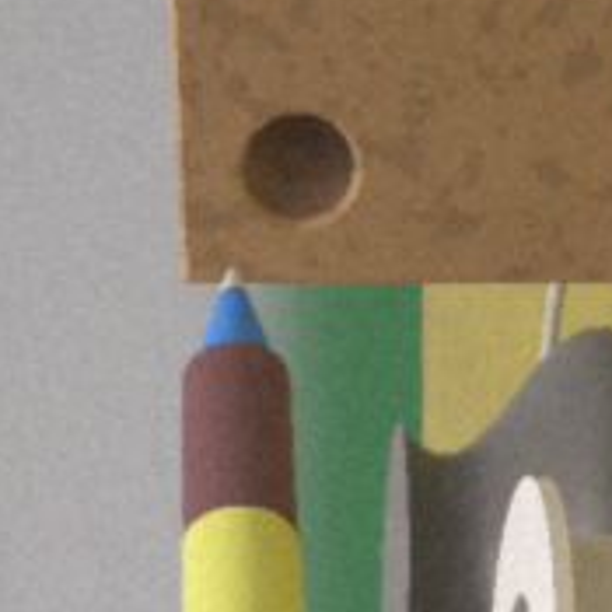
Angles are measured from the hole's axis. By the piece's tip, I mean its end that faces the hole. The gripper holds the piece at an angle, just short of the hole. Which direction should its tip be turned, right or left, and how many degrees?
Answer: Right, 2 degrees
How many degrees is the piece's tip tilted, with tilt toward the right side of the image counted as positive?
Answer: -2°
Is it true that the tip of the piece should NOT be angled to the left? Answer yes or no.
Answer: yes
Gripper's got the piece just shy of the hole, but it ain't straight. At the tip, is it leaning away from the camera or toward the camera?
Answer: Toward
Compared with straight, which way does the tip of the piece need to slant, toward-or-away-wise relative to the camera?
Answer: Away from the camera
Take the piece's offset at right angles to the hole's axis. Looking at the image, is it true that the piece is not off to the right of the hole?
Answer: Yes
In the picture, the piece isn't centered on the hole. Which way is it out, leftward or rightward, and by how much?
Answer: Leftward, 6 mm
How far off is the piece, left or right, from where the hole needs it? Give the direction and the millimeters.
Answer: 6 mm left
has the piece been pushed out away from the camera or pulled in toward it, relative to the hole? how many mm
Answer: pushed out away from the camera, 4 mm
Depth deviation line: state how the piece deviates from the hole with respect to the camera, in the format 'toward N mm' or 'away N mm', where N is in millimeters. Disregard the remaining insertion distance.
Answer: away 4 mm
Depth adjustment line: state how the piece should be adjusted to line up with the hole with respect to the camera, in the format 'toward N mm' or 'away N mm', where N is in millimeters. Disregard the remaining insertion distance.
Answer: toward 4 mm
